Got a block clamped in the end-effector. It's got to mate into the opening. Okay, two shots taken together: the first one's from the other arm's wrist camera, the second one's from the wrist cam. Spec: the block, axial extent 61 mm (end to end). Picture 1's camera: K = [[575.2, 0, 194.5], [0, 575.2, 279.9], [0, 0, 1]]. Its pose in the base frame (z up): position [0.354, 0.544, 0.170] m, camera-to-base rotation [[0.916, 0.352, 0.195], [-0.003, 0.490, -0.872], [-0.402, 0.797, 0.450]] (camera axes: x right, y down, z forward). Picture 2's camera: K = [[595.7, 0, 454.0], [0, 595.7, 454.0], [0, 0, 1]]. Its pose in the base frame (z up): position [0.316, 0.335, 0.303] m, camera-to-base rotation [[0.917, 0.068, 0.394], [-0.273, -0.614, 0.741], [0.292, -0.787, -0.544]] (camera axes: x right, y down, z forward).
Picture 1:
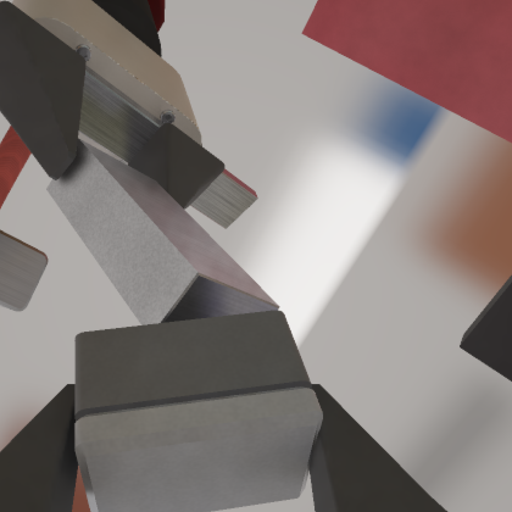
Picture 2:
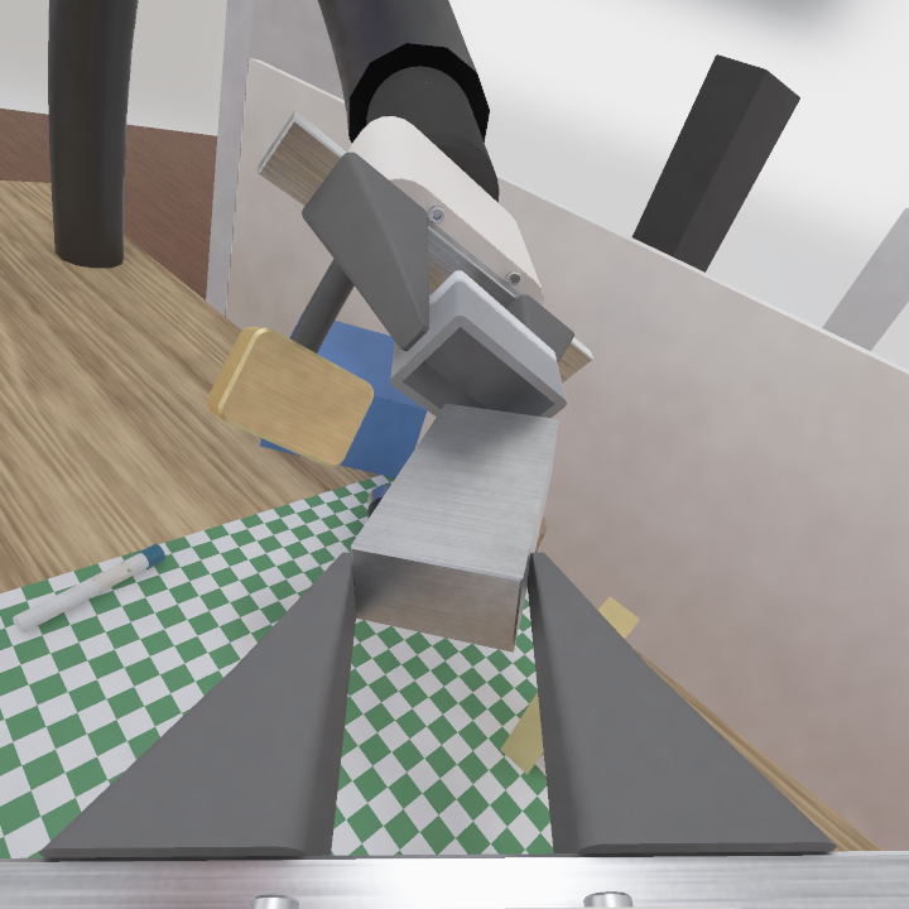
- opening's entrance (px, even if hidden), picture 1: [182, 367]
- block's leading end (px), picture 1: [220, 321]
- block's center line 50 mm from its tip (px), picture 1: [120, 203]
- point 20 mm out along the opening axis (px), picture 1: [170, 297]
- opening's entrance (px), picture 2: [480, 393]
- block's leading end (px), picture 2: [499, 439]
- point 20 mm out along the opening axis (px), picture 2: [483, 446]
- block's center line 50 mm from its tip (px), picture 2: [449, 559]
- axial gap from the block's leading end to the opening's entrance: 8.3 mm
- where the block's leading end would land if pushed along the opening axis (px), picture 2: [496, 418]
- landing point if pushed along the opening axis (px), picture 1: [228, 352]
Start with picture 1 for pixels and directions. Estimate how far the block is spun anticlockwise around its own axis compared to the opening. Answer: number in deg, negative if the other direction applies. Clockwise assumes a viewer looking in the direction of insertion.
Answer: 42
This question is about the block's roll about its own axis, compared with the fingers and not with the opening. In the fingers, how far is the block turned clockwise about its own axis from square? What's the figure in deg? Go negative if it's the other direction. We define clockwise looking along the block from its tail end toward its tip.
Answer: 2
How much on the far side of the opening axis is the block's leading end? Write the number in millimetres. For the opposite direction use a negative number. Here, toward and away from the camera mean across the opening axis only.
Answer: -1.4
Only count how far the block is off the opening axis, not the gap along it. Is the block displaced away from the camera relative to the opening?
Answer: No
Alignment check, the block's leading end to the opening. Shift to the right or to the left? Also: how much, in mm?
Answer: left, 9.3 mm
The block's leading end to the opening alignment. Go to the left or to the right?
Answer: left
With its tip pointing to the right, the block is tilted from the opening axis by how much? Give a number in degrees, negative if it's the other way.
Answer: 21
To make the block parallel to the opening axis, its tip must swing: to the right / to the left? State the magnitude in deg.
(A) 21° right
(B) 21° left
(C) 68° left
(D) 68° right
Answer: B
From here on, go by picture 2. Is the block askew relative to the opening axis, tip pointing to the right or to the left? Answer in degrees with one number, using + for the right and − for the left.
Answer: 13
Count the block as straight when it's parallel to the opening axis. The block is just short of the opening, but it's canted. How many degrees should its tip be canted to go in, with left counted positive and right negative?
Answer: +13°
